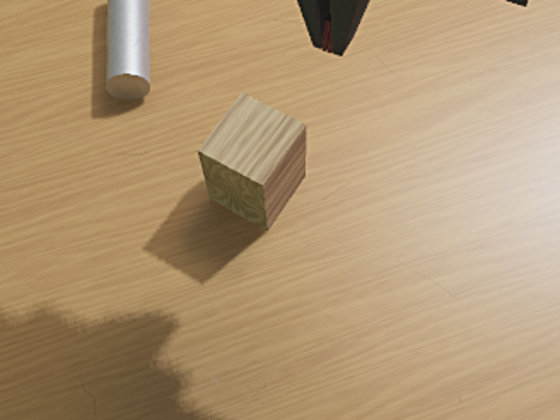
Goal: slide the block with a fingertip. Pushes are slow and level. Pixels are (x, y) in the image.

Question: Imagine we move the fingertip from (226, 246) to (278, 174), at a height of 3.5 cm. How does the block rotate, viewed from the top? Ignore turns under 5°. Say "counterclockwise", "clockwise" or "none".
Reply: counterclockwise
